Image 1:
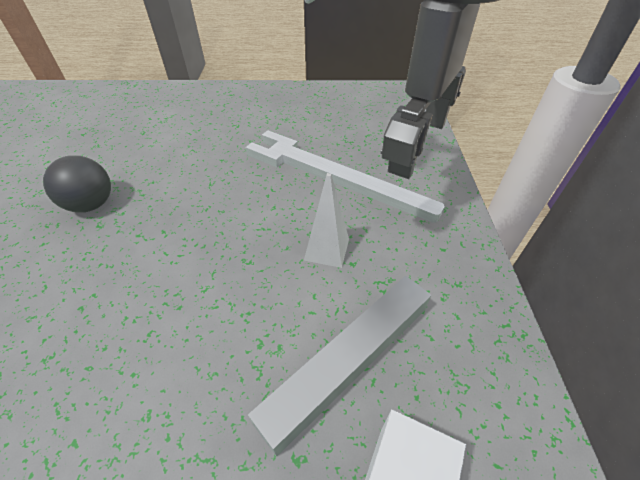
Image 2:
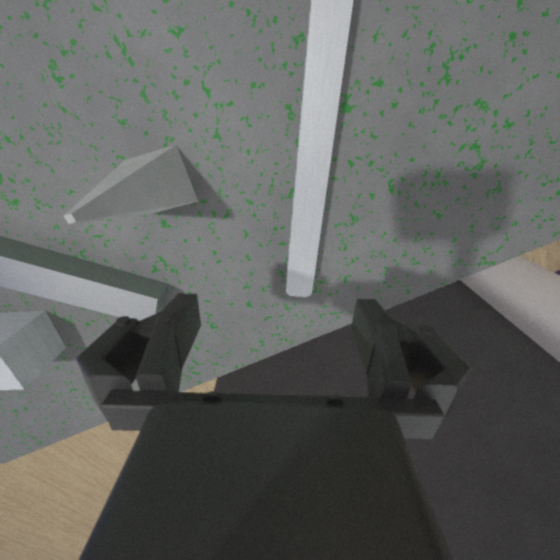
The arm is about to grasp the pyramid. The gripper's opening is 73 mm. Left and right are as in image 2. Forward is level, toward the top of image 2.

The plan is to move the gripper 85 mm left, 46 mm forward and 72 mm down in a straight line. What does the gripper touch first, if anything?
The pyramid
